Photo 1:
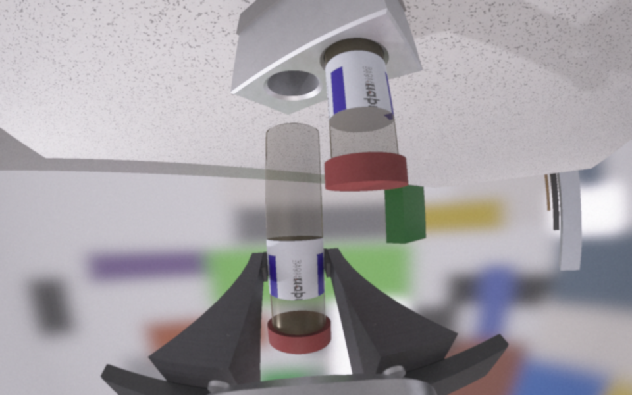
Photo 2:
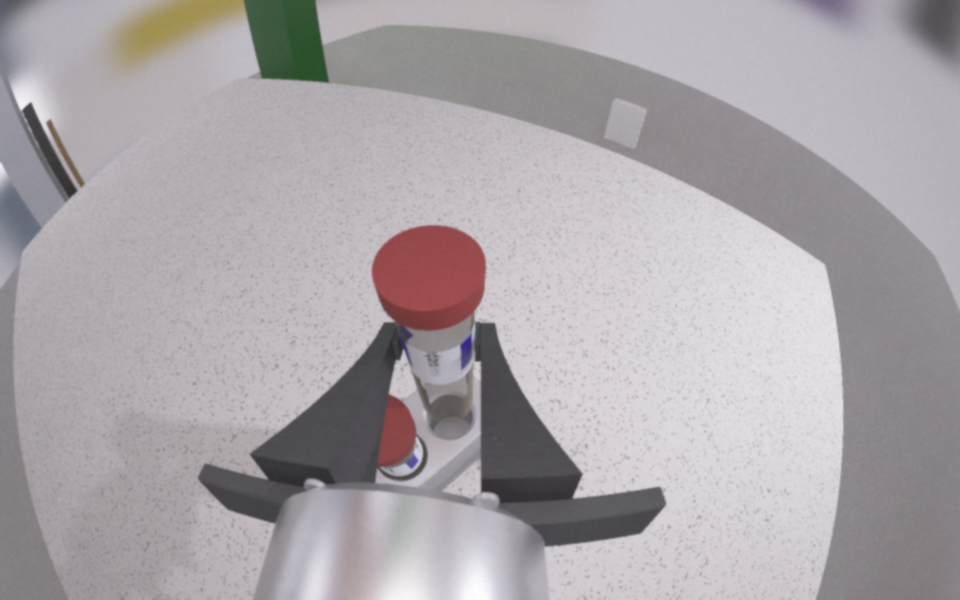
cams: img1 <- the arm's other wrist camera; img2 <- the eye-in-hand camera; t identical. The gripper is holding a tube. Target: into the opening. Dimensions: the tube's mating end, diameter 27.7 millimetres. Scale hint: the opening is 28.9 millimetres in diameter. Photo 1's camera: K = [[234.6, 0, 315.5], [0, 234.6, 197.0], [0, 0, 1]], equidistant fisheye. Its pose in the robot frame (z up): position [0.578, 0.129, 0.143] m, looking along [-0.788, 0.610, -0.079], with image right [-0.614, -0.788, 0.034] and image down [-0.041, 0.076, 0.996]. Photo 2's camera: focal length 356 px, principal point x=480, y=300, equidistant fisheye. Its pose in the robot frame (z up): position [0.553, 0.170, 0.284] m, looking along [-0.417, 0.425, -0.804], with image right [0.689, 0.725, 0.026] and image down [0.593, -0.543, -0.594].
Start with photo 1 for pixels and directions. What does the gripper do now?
It's lined up and straight, so guide it straight in.
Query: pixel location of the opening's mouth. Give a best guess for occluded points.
x=292, y=86
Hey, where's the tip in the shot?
x=292, y=132
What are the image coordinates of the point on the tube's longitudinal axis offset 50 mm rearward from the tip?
x=294, y=230
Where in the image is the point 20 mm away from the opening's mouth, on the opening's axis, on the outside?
x=293, y=118
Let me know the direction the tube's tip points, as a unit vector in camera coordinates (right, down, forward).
[-0.03, -1.00, 0.08]
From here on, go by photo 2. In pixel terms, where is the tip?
x=447, y=399
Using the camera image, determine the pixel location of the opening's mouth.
x=449, y=414
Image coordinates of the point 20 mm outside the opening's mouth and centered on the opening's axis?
x=447, y=403
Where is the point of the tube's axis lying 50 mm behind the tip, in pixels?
x=441, y=357
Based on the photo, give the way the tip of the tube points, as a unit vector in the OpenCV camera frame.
[-0.03, 0.59, 0.80]
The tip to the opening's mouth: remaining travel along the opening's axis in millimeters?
27.6 mm
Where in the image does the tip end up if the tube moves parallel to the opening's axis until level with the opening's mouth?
x=450, y=414
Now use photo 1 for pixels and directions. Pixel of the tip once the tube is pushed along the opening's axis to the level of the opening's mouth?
x=292, y=86
